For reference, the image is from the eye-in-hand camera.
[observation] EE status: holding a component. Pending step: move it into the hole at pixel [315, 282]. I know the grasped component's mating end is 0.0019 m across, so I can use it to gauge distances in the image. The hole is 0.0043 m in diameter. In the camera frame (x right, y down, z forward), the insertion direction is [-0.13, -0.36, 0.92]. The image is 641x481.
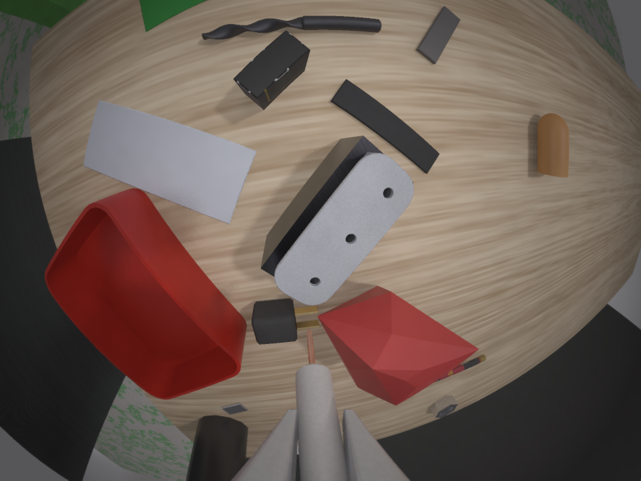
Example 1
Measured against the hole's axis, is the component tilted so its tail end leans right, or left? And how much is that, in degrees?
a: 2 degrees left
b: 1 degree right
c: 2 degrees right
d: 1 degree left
a

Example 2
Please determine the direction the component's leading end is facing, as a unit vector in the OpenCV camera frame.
[-0.09, -0.38, 0.92]

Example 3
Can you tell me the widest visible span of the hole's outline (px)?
10 px

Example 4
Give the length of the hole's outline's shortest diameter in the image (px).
9 px

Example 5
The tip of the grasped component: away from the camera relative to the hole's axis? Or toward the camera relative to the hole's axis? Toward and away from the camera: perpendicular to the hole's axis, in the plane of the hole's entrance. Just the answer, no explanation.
away

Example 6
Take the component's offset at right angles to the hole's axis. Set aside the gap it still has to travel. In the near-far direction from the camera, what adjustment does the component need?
Move it nearer the camera.

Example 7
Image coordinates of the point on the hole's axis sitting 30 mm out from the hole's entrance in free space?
(326, 330)

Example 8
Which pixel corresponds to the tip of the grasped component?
(308, 327)

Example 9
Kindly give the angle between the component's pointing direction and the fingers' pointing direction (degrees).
7 degrees

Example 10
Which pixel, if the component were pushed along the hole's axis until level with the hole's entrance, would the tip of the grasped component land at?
(304, 296)

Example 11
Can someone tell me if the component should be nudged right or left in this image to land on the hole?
It should be nudged right.

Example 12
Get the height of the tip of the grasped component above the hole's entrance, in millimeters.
20 mm

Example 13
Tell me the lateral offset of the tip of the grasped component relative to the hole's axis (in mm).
8 mm
